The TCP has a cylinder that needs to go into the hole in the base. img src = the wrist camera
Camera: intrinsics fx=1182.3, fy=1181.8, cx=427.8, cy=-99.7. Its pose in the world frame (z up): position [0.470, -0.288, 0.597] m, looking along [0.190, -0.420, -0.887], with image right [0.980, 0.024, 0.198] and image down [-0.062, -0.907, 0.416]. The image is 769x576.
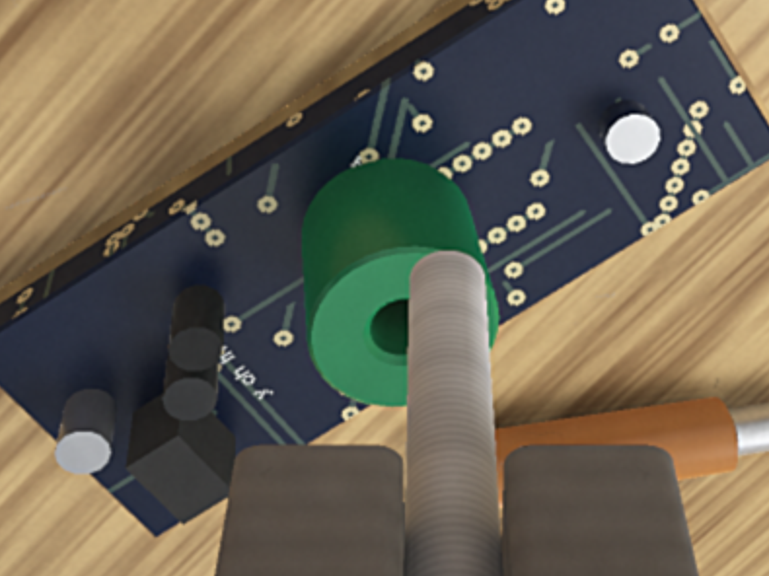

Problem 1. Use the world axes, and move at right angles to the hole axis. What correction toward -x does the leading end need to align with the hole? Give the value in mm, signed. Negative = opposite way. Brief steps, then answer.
Move to the right ≈ -4.4 mm, along [0.98, 0.17, 0.05]
Move away from the viewer ≈ 12.7 mm, along [0.17, -0.98, 0.11]
x: -4.4 × 0.98 + 12.7 × 0.17 = -2.2 mm
Answer: 2.2
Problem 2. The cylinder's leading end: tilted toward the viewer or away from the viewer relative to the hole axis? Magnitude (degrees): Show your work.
If it were straight, the cylinder would be seen about 38° from end-on
It's seen about 42° from end-on
Its rear end leans 42 - 38 = 4° away from the viewer, so its leading end points toward the viewer
Answer: toward, 4°
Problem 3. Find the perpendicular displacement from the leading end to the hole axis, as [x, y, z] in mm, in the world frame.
[-2.2, -13.2, 1.2]
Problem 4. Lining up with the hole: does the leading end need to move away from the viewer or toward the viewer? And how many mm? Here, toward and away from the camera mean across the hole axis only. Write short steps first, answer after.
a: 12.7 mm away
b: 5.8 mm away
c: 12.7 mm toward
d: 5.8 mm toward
Leading end at (447, 280), hole at (404, 331)
Gap along the axis ≈ 10.6 mm
Pushed straight in, it lands at (428, 203)
Its miss has a component of 119.6 px toward the viewer
Scale that way ≈ 9.45 px/mm
Offset = 119.6 / 9.45 = 12.7 mm
Answer: a
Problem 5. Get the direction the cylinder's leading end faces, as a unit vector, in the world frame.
[0.20, -0.02, -0.98]
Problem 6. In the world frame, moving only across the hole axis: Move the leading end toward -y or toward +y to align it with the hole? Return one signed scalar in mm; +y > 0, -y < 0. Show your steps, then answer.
Move to the right ≈ -4.4 mm, along [0.98, 0.17, 0.05]
Move away from the viewer ≈ 12.7 mm, along [0.17, -0.98, 0.11]
y: -4.4 × 0.17 + 12.7 × -0.98 = -13.2 mm
Answer: -13.2
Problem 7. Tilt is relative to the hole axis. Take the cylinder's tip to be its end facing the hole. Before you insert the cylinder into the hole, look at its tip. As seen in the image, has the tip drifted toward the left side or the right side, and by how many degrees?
The right side, 8 degrees
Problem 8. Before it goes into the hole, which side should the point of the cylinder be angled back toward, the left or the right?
It should be angled back toward the left.
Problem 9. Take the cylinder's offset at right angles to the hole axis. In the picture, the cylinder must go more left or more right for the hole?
More left
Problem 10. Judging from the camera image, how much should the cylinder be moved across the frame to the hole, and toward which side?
4.4 mm toward the left
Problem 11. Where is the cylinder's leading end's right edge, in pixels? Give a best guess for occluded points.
(484, 275)
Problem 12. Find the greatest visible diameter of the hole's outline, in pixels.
69 px
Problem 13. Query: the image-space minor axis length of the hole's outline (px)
55 px
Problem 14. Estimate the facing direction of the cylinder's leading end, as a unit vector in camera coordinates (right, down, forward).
[0.00, -0.41, 0.91]
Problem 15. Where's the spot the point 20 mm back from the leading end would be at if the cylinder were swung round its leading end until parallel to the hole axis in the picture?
(495, 481)
